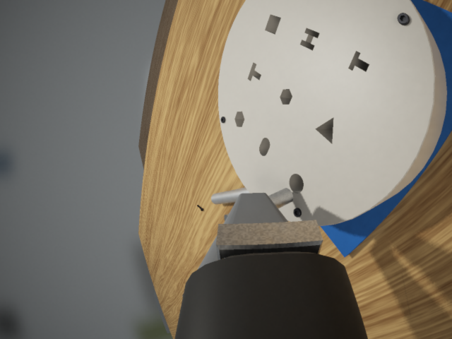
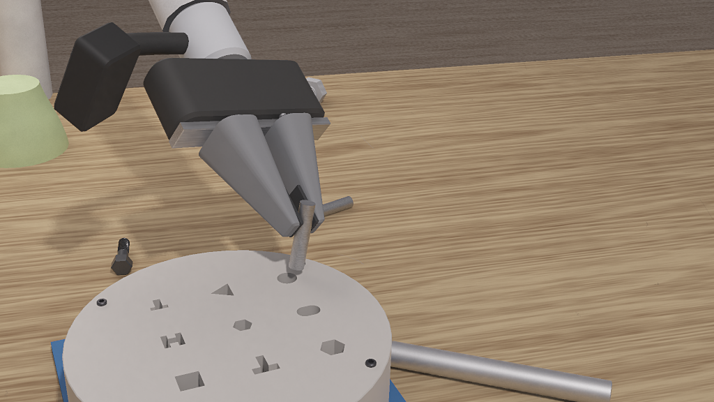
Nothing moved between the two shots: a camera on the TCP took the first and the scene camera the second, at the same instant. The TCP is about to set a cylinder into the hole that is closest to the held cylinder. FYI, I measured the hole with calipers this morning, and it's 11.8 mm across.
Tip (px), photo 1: (288, 195)
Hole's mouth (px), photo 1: (296, 183)
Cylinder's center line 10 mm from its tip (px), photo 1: (275, 201)
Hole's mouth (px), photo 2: (287, 278)
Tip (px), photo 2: (296, 267)
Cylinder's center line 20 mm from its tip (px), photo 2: (301, 236)
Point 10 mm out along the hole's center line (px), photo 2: (286, 263)
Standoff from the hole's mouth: 4.9 mm
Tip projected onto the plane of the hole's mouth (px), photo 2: (296, 274)
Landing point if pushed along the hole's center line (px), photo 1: (293, 193)

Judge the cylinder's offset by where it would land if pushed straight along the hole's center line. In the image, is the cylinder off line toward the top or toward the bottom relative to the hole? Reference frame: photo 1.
Toward the bottom

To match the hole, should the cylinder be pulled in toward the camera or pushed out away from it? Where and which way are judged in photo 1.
Pulled in

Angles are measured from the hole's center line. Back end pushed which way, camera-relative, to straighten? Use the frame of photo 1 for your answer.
Toward the camera.

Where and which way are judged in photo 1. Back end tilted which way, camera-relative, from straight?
Away from the camera.

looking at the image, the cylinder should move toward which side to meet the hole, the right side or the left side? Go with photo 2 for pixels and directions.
the left side
